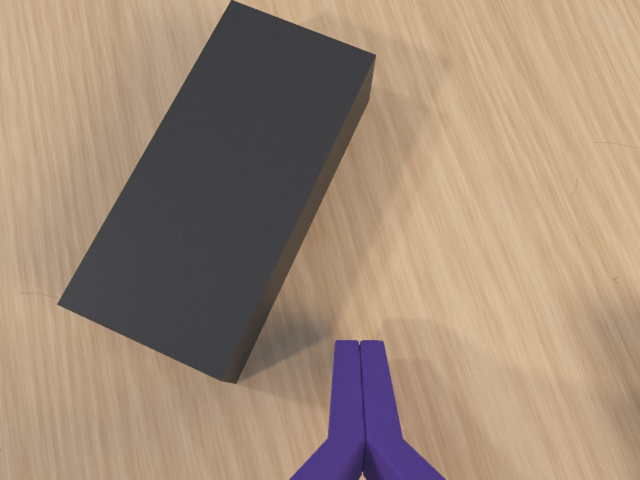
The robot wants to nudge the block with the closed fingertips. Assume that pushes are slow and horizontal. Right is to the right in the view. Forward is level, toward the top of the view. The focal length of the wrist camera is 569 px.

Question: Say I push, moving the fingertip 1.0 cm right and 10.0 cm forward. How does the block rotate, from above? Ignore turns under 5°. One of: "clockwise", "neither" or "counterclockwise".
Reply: neither

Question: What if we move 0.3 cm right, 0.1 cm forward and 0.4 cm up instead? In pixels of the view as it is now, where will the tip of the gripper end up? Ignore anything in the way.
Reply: (370, 354)

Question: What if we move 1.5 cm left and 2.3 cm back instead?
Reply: (302, 447)
